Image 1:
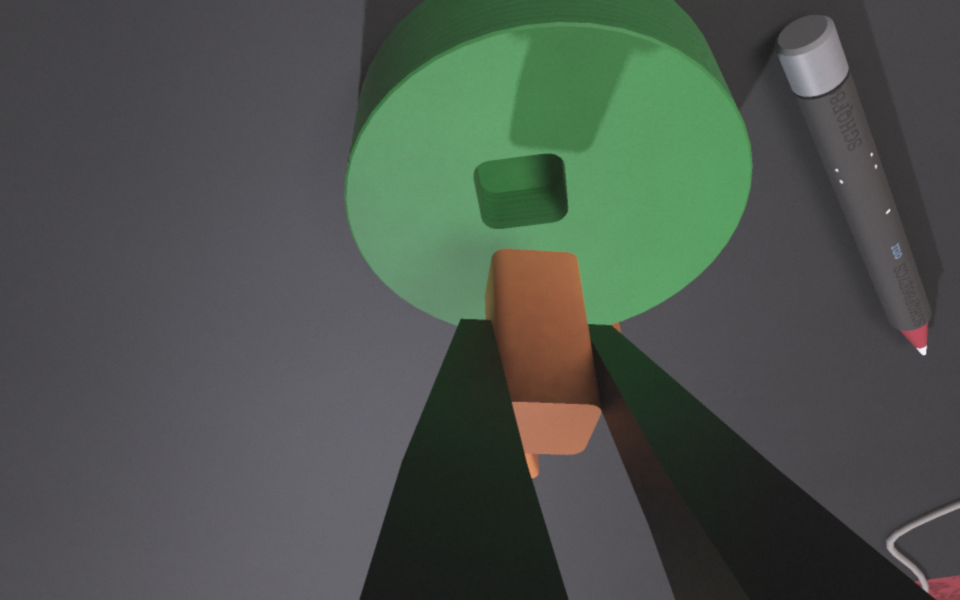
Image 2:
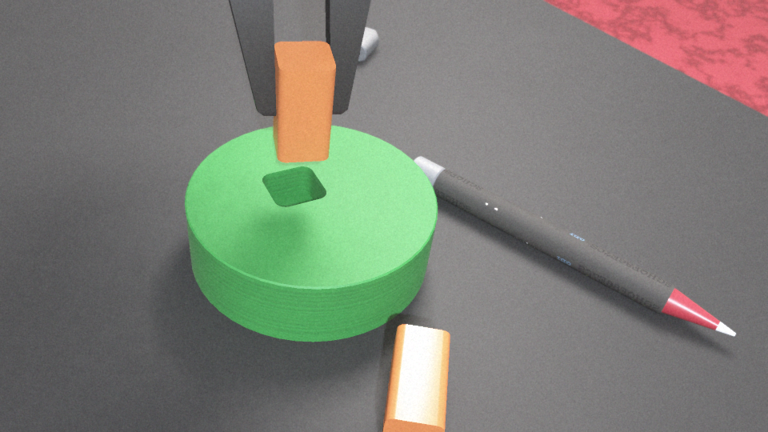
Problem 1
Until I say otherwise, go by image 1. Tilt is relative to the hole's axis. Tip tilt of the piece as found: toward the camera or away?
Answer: As found, the tip is tilted 1.6° toward the camera.

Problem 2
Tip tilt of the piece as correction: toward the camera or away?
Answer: As correction, the tip should be tilted 1.6° away from the camera.

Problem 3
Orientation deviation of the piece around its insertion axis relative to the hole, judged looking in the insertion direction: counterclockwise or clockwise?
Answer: clockwise

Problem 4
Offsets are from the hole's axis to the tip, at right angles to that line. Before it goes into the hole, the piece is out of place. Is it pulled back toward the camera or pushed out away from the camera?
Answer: Pushed out

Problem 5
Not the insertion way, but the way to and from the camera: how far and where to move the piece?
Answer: 4.8 mm closer to the camera

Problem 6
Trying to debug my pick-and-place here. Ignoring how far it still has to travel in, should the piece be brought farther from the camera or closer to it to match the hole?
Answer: Closer
